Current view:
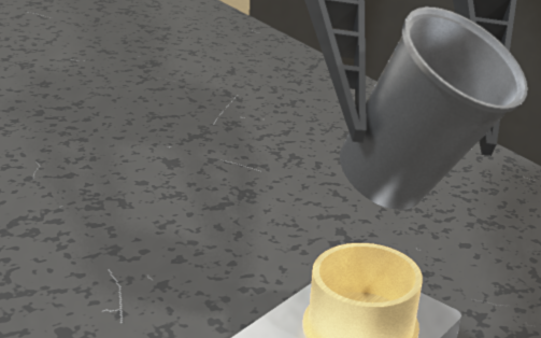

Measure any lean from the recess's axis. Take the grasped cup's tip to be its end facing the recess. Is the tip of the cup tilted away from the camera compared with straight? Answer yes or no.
yes
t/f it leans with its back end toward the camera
true
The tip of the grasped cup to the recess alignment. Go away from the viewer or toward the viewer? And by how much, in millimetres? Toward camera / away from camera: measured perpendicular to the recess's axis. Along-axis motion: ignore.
4.5 mm away
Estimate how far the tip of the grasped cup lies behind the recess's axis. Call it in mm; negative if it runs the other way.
-4.5
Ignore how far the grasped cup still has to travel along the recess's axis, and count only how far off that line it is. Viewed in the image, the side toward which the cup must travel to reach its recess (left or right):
Left
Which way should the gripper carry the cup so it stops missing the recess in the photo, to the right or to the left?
It should carry it to the left.
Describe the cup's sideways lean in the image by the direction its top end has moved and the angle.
Right, 22°
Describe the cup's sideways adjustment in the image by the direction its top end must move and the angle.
Left, 22°
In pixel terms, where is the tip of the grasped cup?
(383, 171)
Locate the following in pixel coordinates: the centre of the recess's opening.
(367, 272)
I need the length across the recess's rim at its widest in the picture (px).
97
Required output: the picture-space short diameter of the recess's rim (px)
55
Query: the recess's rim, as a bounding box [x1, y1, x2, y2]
[319, 246, 415, 302]
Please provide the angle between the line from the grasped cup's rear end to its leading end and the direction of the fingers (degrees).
85
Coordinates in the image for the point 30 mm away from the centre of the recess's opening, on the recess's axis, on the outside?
(376, 205)
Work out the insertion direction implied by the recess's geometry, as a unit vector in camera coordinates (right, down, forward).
[-0.13, 0.90, 0.43]
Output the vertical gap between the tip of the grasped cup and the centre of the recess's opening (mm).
46.6
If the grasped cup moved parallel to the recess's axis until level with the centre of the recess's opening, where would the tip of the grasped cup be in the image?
(369, 280)
